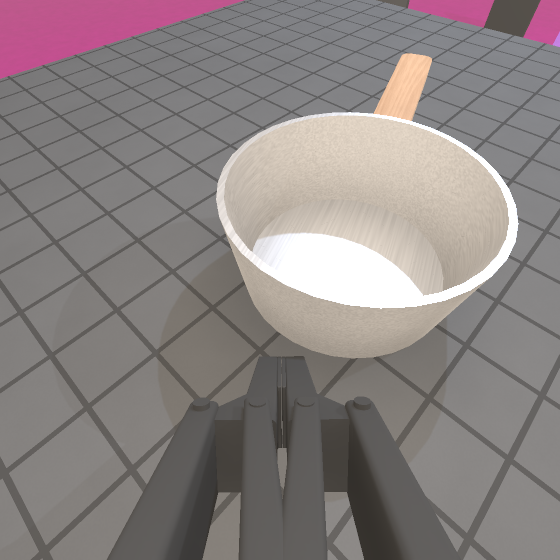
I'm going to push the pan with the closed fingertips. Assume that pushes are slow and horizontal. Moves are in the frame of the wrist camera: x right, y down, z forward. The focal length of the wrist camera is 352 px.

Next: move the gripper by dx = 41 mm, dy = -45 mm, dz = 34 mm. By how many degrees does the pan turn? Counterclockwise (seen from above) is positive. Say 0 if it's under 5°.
15
